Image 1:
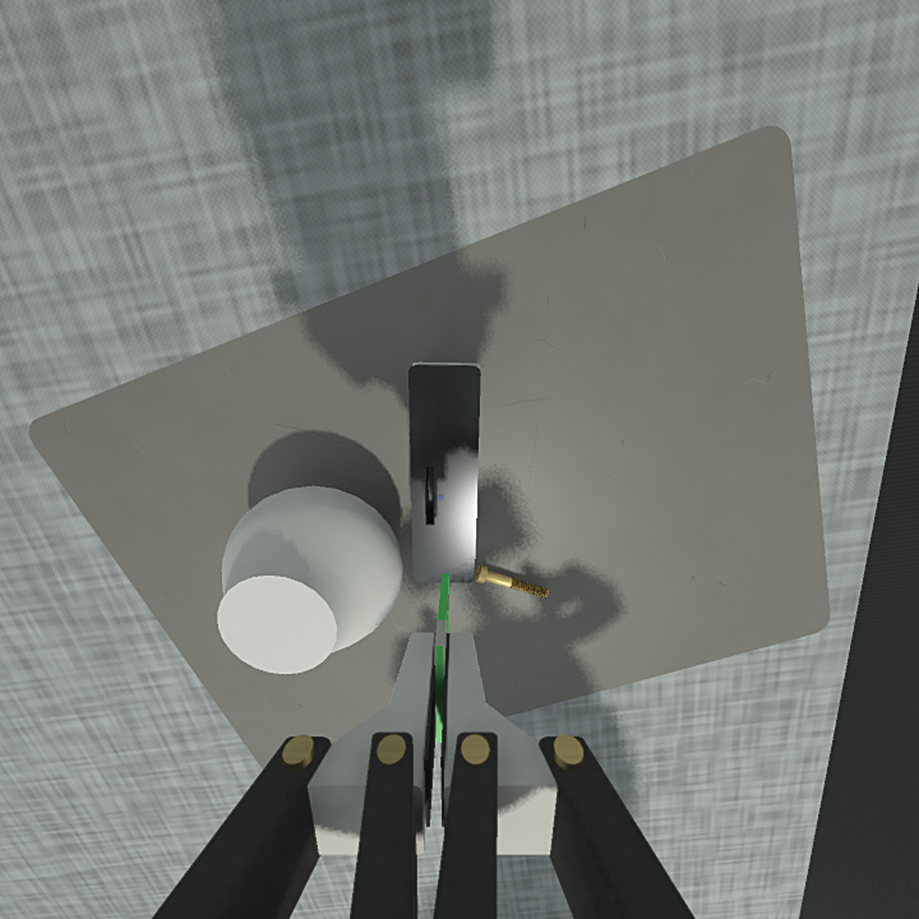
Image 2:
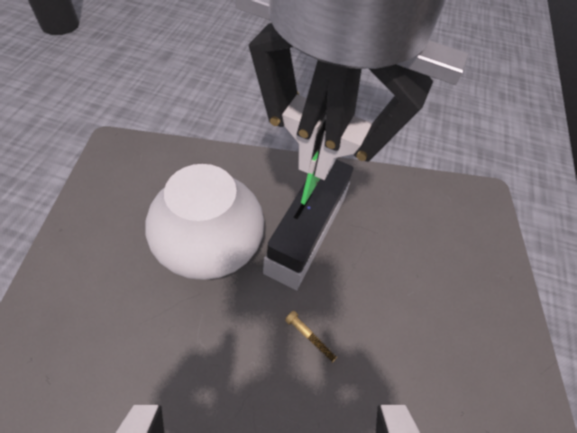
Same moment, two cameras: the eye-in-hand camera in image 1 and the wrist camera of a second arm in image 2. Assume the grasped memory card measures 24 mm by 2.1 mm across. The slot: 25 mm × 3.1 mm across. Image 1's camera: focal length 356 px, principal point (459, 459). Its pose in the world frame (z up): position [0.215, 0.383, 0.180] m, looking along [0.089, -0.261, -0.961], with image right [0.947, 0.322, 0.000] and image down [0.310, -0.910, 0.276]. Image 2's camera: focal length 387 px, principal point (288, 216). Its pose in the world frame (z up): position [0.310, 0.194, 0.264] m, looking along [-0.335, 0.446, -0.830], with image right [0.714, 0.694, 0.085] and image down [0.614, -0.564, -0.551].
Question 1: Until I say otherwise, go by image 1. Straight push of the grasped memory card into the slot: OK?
Not yet. Tilt the grasped memory card's tail end 7° farther from the camera, pivoting on its leading end. Move the grasped memory card 10 mm left and 18 mm closer to the camera. Then push it straight in.
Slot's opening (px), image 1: (429, 496)
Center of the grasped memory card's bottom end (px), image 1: (445, 610)
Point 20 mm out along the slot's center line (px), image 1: (425, 517)
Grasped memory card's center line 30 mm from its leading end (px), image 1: (440, 688)
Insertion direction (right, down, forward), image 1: [0.00, -0.28, 0.96]
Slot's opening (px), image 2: (302, 205)
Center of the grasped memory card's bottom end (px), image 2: (310, 190)
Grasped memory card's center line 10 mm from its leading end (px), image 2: (314, 178)
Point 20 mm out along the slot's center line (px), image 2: (306, 187)
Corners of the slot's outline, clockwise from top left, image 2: (308, 191), (312, 193), (297, 219), (293, 217)
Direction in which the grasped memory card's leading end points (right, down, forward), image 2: [-0.14, 0.64, 0.76]
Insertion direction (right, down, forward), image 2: [-0.09, 0.55, 0.83]
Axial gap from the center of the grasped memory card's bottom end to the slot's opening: 44 mm
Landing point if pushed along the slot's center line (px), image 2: (302, 230)
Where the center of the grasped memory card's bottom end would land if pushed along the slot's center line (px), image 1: (449, 539)
